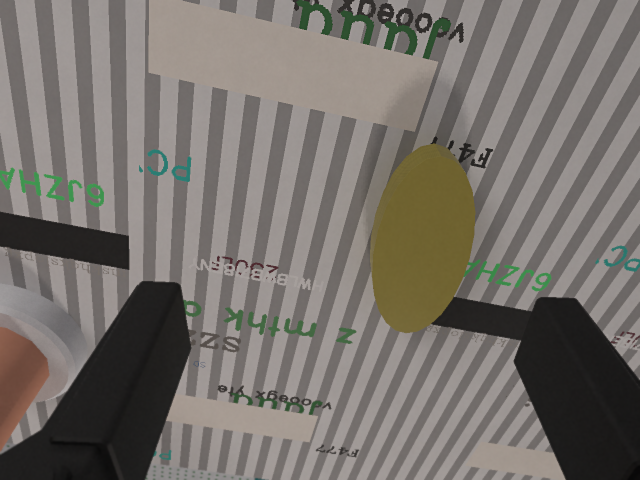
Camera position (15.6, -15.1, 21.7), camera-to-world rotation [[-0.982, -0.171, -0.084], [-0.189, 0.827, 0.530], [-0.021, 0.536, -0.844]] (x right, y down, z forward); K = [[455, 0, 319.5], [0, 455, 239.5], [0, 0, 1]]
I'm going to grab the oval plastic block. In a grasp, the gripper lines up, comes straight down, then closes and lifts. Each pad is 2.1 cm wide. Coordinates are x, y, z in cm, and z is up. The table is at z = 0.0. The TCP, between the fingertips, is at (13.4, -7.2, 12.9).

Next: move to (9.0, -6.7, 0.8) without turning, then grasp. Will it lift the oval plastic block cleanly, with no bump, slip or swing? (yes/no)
yes

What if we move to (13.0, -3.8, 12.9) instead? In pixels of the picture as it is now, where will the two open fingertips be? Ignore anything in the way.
(195, 404) and (485, 415)

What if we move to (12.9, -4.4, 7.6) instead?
(233, 279) and (456, 288)

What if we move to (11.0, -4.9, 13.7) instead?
(261, 410) and (578, 423)

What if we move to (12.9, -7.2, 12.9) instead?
(205, 320) and (540, 333)
